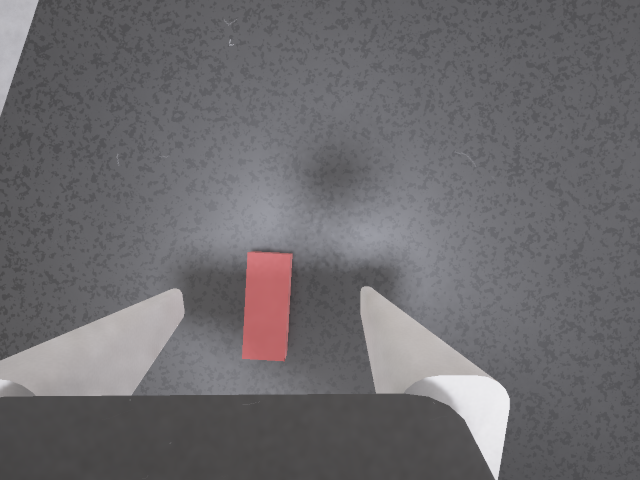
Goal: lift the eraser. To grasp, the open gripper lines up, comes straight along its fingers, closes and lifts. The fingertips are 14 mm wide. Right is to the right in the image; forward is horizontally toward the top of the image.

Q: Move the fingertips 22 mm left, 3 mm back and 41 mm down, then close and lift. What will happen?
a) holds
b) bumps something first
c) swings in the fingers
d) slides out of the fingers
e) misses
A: a

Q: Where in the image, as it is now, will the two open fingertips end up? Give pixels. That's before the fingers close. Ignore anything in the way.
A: [174, 293] and [313, 292]

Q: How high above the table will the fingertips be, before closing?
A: 5 mm
